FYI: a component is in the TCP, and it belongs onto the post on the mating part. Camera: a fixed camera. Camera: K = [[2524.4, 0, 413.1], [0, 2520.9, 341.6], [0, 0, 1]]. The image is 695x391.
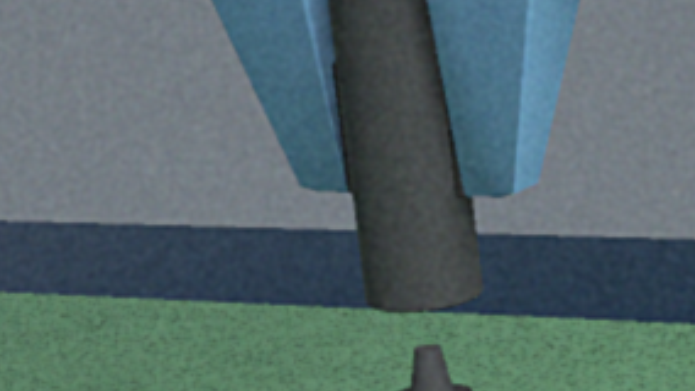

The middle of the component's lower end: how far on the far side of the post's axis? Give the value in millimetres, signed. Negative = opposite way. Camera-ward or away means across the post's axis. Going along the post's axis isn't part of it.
6
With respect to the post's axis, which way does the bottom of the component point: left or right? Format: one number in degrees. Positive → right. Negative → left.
1
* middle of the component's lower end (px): [424, 297]
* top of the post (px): [427, 347]
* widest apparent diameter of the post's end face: 27 px
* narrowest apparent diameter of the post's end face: 7 px
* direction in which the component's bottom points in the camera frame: [0.12, 0.96, 0.27]
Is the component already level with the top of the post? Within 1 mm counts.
no
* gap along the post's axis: 5 mm
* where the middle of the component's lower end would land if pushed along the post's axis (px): [428, 336]
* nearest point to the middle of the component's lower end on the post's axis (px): [423, 308]
